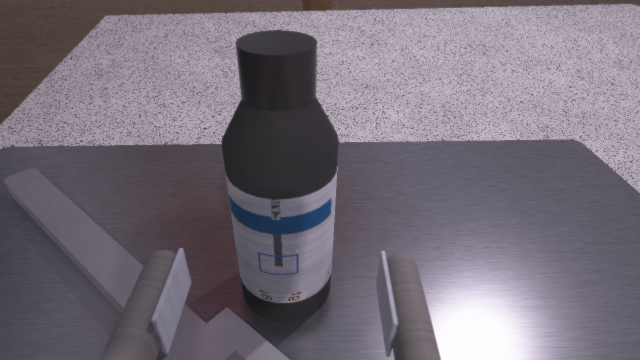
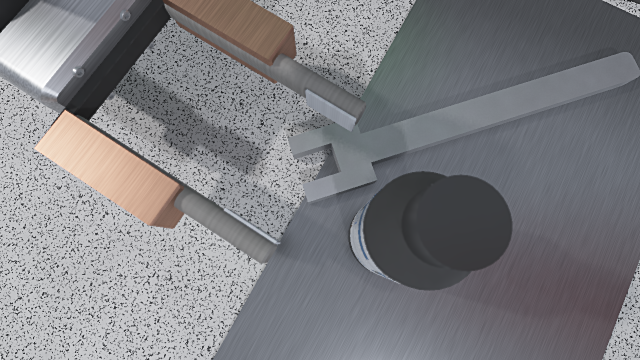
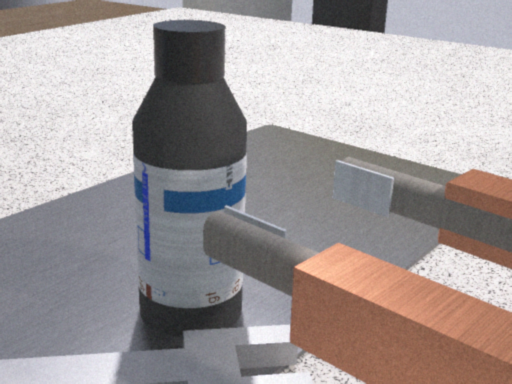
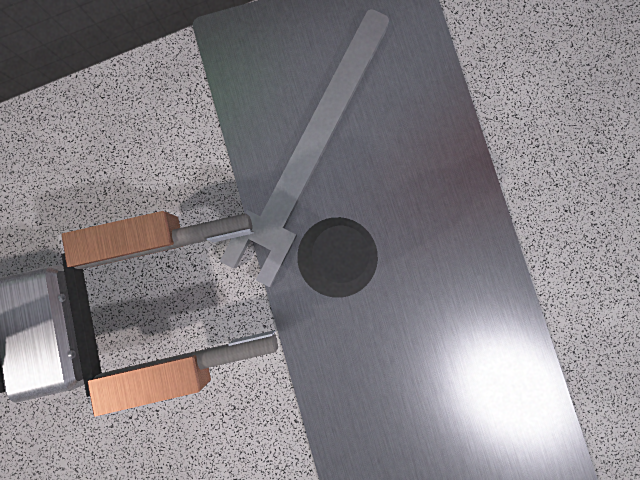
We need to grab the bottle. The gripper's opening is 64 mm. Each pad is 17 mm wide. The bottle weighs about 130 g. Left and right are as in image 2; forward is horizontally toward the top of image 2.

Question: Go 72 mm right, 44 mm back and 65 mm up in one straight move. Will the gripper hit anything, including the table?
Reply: No
